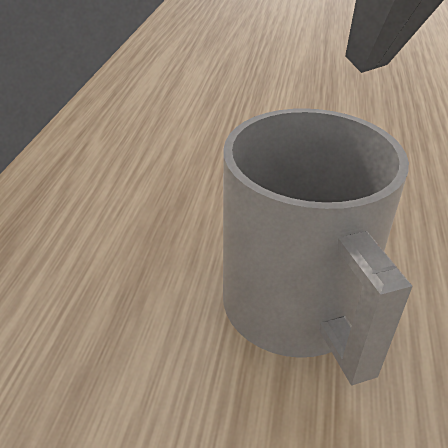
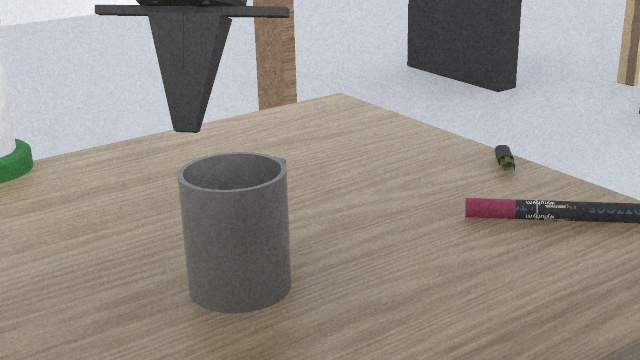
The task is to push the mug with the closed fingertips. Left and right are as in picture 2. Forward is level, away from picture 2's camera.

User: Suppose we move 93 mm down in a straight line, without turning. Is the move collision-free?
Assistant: No.
